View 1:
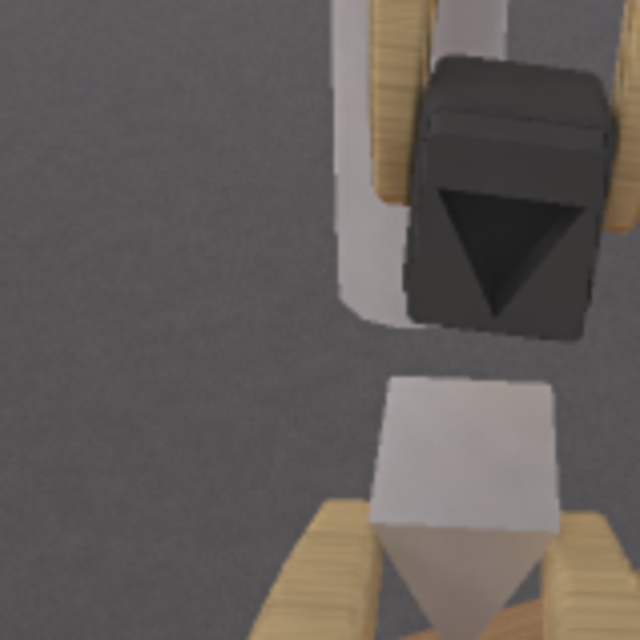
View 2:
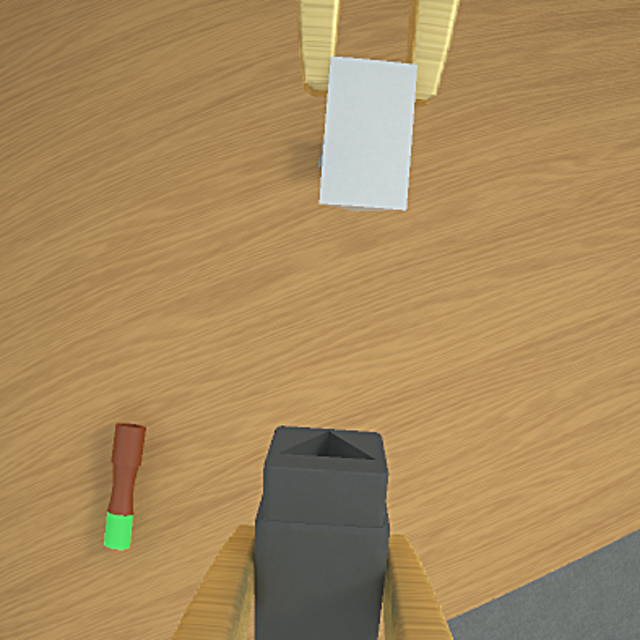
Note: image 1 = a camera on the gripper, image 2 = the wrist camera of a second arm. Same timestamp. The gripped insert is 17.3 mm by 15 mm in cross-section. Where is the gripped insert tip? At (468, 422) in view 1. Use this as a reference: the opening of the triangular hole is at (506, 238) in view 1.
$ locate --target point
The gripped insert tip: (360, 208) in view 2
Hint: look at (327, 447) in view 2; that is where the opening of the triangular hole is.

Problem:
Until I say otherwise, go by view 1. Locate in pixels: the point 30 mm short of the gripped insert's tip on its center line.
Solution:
(462, 568)
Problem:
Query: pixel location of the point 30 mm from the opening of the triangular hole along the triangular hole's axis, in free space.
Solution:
(503, 316)
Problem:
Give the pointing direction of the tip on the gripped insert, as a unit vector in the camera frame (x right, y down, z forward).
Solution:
[-0.02, -0.45, 0.89]
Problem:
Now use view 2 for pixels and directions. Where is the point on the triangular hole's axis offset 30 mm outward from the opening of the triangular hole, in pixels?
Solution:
(337, 308)
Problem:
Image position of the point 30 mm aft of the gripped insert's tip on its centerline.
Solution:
(371, 71)
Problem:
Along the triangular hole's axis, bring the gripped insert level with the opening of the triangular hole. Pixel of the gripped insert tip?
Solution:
(341, 441)
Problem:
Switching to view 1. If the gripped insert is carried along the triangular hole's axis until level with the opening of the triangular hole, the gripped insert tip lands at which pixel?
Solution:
(480, 269)
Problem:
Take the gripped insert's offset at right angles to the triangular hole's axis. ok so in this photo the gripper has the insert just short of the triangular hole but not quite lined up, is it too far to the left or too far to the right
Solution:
too far to the left
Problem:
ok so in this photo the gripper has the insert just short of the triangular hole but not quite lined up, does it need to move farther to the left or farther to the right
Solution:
farther to the right
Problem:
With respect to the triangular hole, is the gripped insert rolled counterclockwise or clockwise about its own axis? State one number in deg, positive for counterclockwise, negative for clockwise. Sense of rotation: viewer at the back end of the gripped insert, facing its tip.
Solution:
4.1
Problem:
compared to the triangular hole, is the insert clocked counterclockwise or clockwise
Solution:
counterclockwise
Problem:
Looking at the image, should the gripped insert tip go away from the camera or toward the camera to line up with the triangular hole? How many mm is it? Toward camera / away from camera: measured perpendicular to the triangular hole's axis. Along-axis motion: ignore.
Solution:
toward, 4.6 mm
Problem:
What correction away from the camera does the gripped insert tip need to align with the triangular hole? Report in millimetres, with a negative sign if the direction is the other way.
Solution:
-4.6
